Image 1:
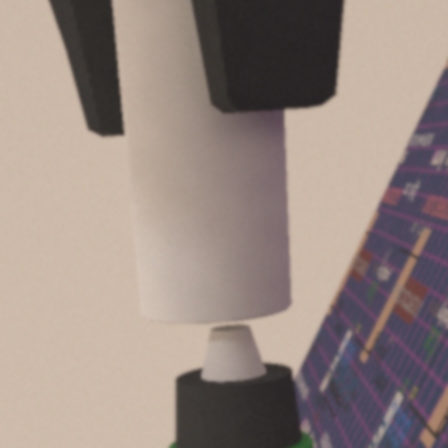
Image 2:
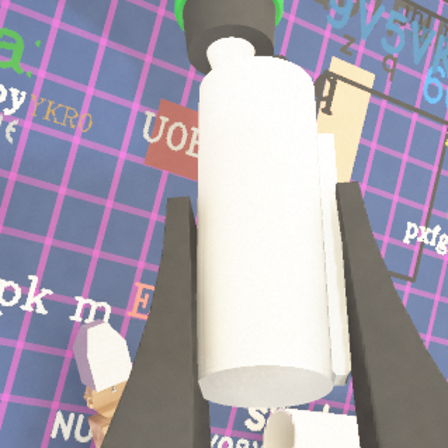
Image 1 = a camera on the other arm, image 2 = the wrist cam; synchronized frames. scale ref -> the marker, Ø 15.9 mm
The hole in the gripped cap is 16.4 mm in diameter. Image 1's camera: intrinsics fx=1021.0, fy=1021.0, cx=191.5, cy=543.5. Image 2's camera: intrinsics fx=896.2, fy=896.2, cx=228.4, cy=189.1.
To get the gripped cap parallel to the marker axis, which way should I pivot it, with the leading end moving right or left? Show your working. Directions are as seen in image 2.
Leading end at (256, 91)
30 mm back along its center line: (260, 258)
If it were straight, that would be at (266, 258)
The difference has a component of 5.8 px left
At about 6.89 px/mm, that's 5.8 / 6.89 = 0.8 mm
Its back end leans asin(0.8 / 30) = 2° that way, so its leading end points right
So: Left

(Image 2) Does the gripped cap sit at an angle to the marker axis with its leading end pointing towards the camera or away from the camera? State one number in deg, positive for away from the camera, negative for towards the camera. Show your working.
If it were straight, the gripped cap would be seen about 54° from end-on
It's seen about 54° from end-on
Its back end leans 54 - 54 = 0°
So: 0

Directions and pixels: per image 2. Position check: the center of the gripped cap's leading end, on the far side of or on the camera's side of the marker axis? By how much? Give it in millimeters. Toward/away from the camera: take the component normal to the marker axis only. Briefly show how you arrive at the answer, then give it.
Image 2: leading end at (256, 91), marker at (231, 80)
Image 1: leading end at (216, 310), marker at (230, 327)
Let g be the gap along the axis, d the offset away from image 2's camera, and s the offset to the right in image 2
s ≈ 3.9 mm
In image 2 it looks 1.9 mm out along the axis: 0.8 g + 0.6 d - 0.01 s = 1.9
In image 1 it looks -1.5 mm across the axis (right is positive): 0.8 d - 0.6 s = -1.5
Solving: g = 1.6 mm, d = 1.0 mm
So: Far side, 1.0 mm
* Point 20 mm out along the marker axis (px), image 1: (216, 150)
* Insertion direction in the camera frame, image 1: [0.09, 0.93, 0.35]
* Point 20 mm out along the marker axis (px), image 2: (236, 186)
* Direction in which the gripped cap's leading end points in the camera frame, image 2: [0.00, -0.86, 0.50]
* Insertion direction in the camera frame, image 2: [-0.03, -0.86, 0.50]
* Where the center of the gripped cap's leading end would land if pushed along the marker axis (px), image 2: (256, 83)
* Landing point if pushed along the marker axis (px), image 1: (217, 324)

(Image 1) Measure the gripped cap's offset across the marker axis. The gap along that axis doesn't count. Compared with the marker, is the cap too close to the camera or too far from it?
Too far

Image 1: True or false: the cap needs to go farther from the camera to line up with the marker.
False
